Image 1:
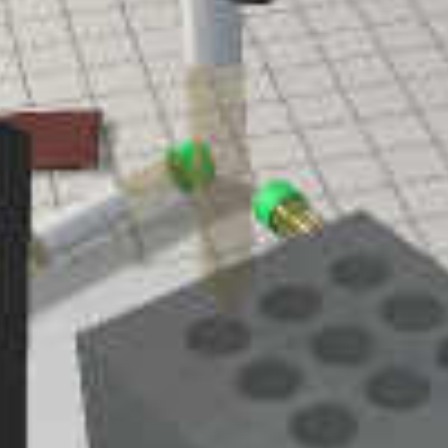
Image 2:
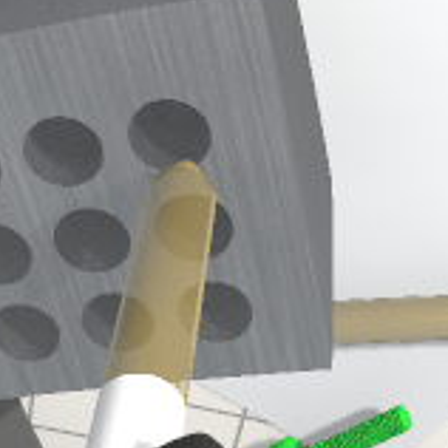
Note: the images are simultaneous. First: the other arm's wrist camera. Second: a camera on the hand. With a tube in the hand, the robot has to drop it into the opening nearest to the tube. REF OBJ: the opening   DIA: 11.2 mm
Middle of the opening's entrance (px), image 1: [219, 336]
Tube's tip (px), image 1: [230, 309]
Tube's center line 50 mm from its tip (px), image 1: [214, 53]
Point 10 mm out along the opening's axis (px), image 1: [216, 288]
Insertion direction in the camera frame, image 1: [0.02, 0.86, 0.51]
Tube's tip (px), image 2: [187, 167]
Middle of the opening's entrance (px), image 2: [169, 136]
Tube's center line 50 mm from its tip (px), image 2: [140, 411]
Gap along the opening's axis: 3 mm
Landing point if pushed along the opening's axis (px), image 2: [188, 157]
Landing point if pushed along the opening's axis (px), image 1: [231, 323]

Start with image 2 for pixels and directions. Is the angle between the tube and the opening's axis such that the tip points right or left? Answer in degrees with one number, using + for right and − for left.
0

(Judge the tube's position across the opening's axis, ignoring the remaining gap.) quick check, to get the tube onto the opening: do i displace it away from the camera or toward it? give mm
toward the camera, 3 mm

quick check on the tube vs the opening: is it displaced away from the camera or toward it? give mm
away from the camera, 3 mm
